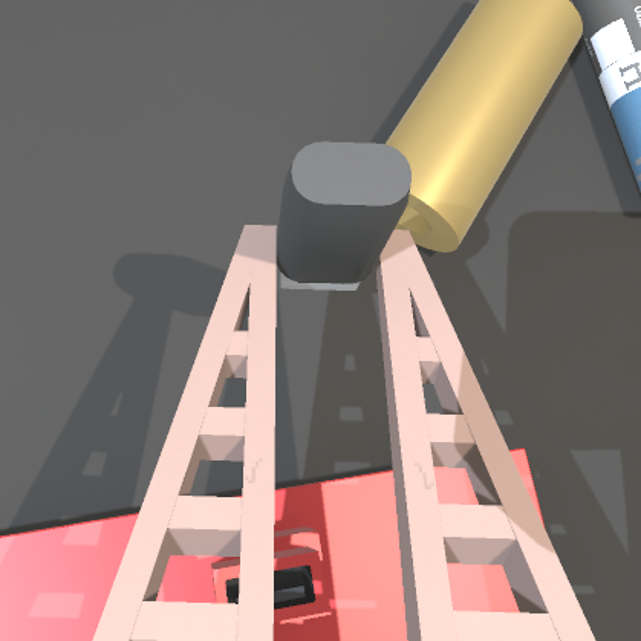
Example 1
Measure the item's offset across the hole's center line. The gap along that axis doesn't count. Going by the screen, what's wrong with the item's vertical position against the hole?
It's high
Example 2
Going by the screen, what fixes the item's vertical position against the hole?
Bring it lower
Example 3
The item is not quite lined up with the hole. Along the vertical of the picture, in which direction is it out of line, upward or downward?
Upward
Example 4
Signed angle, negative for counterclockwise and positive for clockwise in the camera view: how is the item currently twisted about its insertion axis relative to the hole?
10°
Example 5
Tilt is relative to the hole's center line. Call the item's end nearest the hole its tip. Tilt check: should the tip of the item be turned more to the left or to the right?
left
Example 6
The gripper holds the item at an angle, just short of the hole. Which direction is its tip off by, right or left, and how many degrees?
Right, 3 degrees
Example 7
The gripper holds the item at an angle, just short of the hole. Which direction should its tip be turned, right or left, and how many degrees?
Left, 3 degrees
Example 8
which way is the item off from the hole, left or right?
right
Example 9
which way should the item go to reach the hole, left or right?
left
